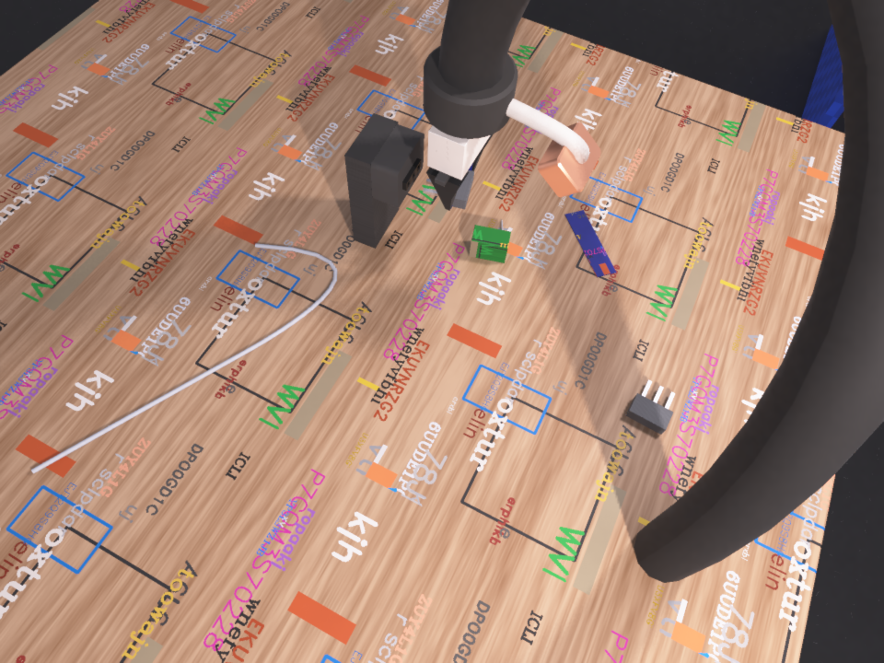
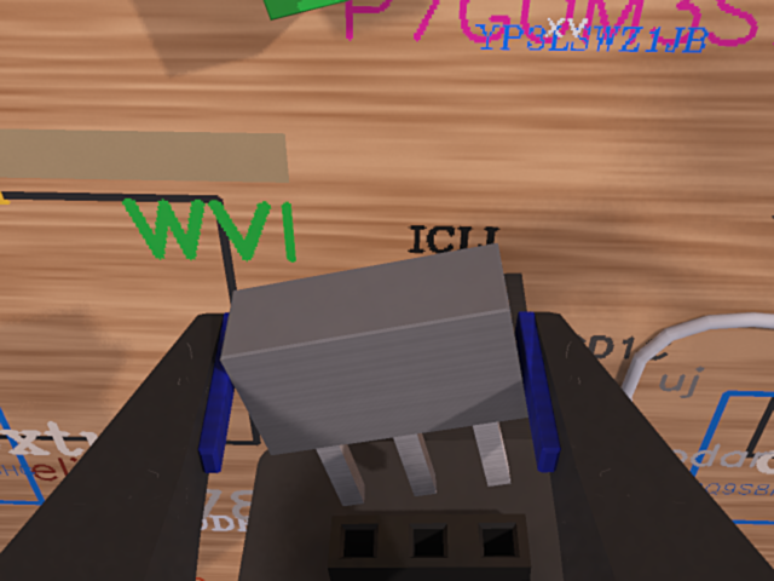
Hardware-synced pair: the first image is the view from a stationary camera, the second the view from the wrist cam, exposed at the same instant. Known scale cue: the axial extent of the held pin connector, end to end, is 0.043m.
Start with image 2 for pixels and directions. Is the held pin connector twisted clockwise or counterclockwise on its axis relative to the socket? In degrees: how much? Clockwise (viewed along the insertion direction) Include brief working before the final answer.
Across its tip, its midline runs from [343, 496] to [509, 473]
Matched to the socket, that would run from [343, 494] to [509, 476]
So it's rolled about 2° counterclockwise
So: Counterclockwise, 2 deg
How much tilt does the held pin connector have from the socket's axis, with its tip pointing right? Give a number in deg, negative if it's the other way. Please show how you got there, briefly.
Tip at [425, 485]
30 mm back along its center line: [383, 363]
If it were straight, that would be at [418, 360]
The difference has a component of 35.7 px left
At about 7.18 px/mm, that's 35.7 / 7.18 = 5.0 mm
Its back end leans asin(5.0 / 30) = 10° that way, so its tip points right
So: 10
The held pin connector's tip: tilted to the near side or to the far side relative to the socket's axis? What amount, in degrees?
0 deg
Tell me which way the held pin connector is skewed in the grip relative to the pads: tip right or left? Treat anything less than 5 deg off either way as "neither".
Right
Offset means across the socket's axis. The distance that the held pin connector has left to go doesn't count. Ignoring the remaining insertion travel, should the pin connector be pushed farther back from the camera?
No.
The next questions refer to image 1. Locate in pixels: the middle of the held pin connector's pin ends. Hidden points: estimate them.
[426, 180]
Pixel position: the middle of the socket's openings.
[414, 175]
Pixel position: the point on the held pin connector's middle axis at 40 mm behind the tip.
[467, 189]
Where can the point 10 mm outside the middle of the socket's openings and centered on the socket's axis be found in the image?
[423, 178]
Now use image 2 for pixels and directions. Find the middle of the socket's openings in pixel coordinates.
[428, 540]
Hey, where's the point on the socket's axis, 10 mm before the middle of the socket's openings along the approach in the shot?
[426, 507]
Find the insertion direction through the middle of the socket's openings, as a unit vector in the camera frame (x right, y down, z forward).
[0.06, 0.74, 0.67]
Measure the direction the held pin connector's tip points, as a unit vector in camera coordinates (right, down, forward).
[0.23, 0.72, 0.66]
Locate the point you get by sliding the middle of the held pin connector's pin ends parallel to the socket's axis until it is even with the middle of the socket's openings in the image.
[427, 529]
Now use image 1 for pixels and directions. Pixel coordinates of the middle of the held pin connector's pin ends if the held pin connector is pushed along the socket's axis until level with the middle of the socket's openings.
[414, 176]
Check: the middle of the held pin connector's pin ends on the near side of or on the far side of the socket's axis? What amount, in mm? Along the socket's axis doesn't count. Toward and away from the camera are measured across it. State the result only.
Far side, 1.7 mm
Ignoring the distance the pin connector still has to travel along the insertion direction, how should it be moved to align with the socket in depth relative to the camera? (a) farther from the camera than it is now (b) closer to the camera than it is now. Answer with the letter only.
b
